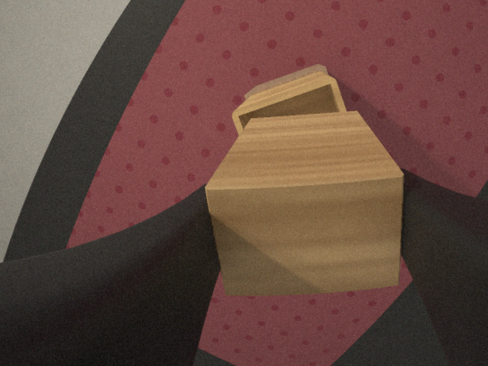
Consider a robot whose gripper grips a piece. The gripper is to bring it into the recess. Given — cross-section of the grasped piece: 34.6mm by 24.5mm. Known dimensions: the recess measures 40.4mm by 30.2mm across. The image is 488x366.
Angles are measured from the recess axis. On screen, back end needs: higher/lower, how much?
Higher, 2.3°

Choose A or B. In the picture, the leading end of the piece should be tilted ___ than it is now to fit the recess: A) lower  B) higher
A

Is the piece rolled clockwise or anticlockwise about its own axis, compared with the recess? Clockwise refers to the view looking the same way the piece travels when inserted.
Clockwise

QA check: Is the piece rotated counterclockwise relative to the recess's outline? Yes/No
No

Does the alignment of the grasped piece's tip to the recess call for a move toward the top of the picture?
No

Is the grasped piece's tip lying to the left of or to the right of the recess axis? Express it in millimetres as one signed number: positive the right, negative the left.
3

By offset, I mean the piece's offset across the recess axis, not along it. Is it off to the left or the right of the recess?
right

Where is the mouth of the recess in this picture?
(296, 134)

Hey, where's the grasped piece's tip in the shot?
(306, 150)

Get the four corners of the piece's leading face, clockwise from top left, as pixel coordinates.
(251, 118), (356, 110), (359, 180), (258, 187)

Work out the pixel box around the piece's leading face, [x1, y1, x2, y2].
[251, 110, 359, 187]

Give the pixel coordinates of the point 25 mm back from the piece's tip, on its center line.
(307, 178)

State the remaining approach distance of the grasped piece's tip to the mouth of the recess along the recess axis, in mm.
Unclear when looking along the axis: about 22 to 38 mm. A look from the side would help.

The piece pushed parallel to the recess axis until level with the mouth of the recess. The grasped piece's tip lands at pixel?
(304, 131)
